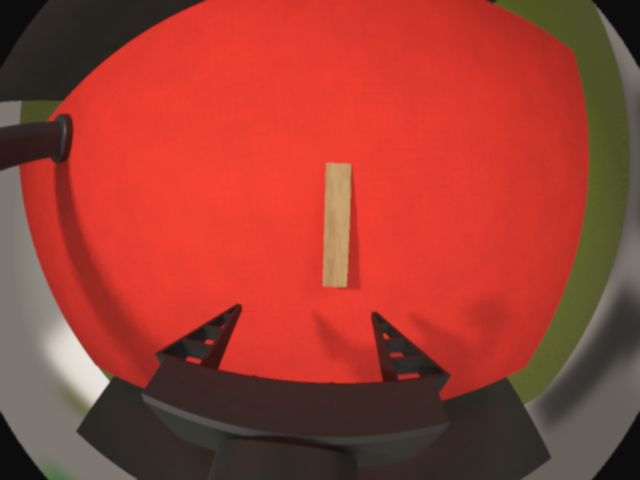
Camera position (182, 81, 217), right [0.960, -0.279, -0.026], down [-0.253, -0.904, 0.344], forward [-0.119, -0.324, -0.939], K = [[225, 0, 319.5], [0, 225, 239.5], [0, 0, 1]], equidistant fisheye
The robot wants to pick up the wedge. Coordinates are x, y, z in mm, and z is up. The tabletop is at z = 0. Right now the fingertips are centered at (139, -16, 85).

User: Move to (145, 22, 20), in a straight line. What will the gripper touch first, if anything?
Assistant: Nothing

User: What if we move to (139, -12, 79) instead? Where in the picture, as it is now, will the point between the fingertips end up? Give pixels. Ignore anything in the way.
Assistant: (304, 304)

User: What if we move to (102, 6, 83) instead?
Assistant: (250, 296)

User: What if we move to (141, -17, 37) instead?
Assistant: (312, 280)

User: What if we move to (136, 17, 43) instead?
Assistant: (294, 251)
